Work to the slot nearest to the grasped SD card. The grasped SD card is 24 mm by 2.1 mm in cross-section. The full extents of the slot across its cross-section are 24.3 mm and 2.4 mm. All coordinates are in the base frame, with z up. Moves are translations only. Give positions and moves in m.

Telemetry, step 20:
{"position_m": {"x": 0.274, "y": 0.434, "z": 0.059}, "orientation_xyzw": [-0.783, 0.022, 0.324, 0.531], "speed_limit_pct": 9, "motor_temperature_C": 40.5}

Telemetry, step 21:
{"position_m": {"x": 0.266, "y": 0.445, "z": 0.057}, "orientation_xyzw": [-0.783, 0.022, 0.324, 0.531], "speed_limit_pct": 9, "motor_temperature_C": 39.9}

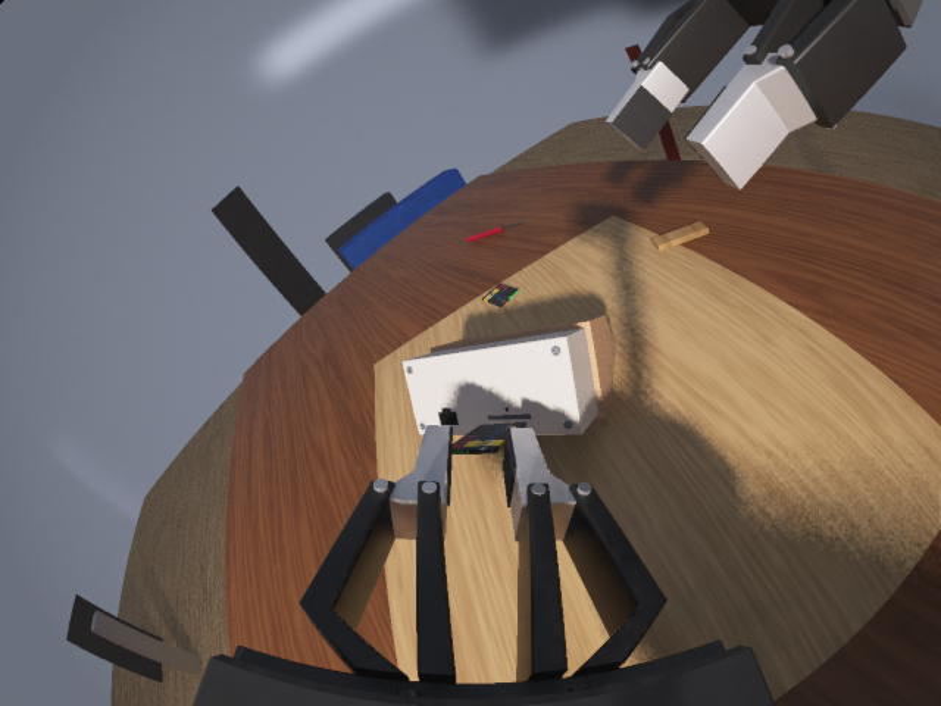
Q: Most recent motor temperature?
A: 39.9 C

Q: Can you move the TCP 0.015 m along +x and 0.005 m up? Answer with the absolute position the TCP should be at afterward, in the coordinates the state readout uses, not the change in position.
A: {"x": 0.281, "y": 0.445, "z": 0.062}

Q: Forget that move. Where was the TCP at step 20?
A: {"x": 0.274, "y": 0.434, "z": 0.059}
